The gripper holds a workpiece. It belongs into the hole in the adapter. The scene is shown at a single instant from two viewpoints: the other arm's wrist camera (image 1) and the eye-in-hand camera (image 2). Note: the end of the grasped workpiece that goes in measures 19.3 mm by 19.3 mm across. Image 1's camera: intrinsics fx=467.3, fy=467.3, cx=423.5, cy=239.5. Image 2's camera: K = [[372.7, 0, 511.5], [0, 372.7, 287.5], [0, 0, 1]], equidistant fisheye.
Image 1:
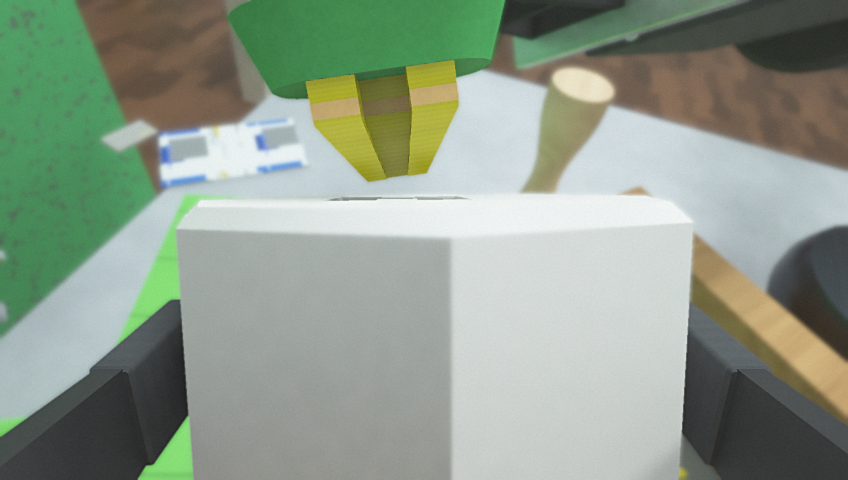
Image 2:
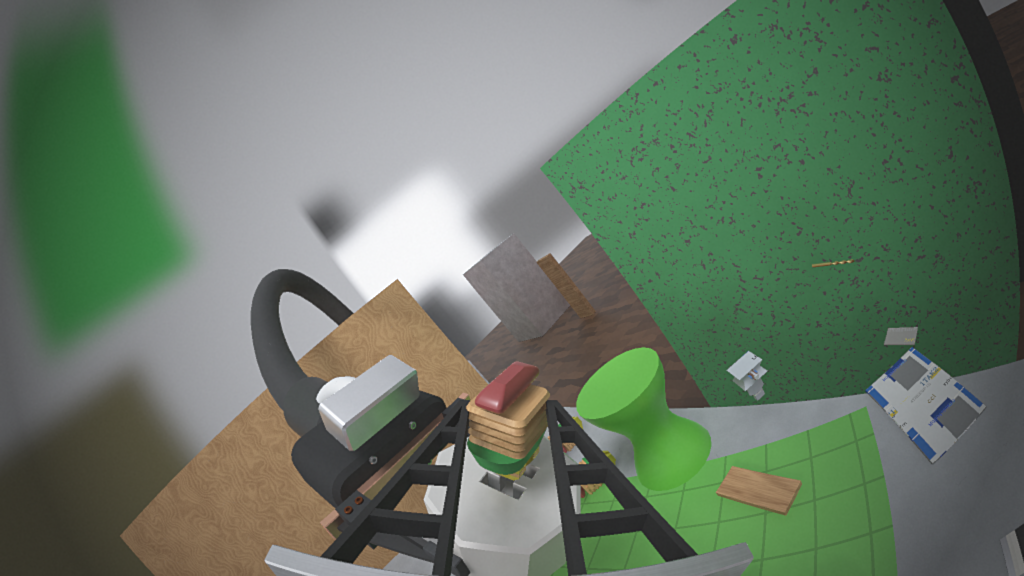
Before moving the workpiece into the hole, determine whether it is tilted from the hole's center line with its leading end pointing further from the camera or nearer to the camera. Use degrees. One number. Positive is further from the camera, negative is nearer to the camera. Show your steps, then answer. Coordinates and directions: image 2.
Leading end at (509, 471)
50 mm back along its center line: (509, 378)
If it were straight, that would be at (509, 391)
The difference has a component of 14.2 px further from the camera
At about 1.79 px/mm, that's 14.2 / 1.79 = 7.9 mm
Its rear end leans asin(7.9 / 50) = 9° that way, so its leading end points nearer to the camera
Answer: -9
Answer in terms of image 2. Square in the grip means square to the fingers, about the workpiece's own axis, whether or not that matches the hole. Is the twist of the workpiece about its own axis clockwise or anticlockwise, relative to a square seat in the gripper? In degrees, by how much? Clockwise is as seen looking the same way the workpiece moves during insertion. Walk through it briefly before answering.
Across its leading end, its midline runs from (501, 467) to (518, 474)
Square in the fingers, that would run from (499, 471) to (519, 471)
So it's rolled about 29° clockwise
Answer: 29 degrees clockwise
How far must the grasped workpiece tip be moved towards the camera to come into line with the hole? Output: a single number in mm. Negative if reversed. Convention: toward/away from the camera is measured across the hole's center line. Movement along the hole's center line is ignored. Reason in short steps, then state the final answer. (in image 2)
Image 2: leading end at (509, 471), hole at (509, 475)
Image 1: leading end at (397, 176), hole at (397, 198)
Let g be the gap along the axis, d the offset away from image 2's camera, and s the offset to the right in image 2
s ≈ 0.0 mm
In image 2 it looks 1.9 mm out along the axis: 0.56 g + 0.83 d = 1.9
In image 1 it looks 3.4 mm out along the axis: 1.0 g - 0.01 d + 0.02 s = 3.4
Solving: g = 3.4 mm, d = 0.0 mm
Answer: 0.0
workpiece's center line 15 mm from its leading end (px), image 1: (381, 75)
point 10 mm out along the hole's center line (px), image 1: (396, 132)
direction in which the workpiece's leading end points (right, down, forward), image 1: [0.14, 0.97, 0.20]
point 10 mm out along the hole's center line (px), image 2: (509, 462)
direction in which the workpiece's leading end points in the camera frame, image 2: [0.00, 0.95, 0.30]
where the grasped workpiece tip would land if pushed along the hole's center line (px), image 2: (509, 475)
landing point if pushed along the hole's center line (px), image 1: (397, 198)
